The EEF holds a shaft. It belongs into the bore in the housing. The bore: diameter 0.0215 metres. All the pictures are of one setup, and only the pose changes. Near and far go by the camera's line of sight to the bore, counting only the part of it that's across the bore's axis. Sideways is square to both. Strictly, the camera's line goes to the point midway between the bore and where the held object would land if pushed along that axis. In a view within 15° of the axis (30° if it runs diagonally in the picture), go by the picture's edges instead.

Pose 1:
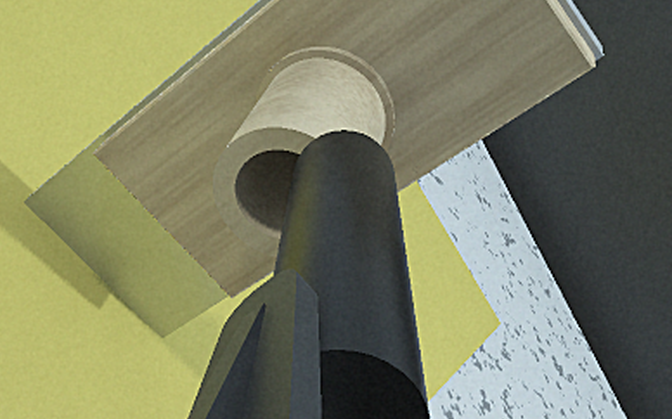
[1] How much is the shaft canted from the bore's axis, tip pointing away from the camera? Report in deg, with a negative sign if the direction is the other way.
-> 13

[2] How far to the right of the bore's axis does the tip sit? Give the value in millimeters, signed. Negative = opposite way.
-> 9.8

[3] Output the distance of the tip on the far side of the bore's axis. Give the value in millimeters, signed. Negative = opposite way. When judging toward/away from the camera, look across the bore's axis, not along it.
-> -12.7

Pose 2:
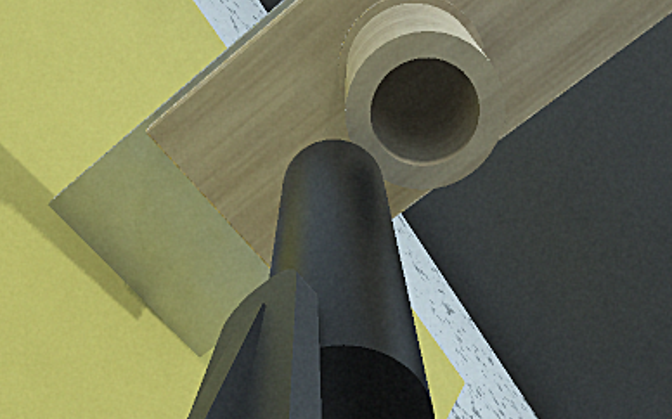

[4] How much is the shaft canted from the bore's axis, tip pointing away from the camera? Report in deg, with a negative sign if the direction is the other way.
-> 1

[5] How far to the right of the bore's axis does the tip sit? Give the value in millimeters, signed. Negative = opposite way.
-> -19.5

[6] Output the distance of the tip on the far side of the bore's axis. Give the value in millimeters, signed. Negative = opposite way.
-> 12.7
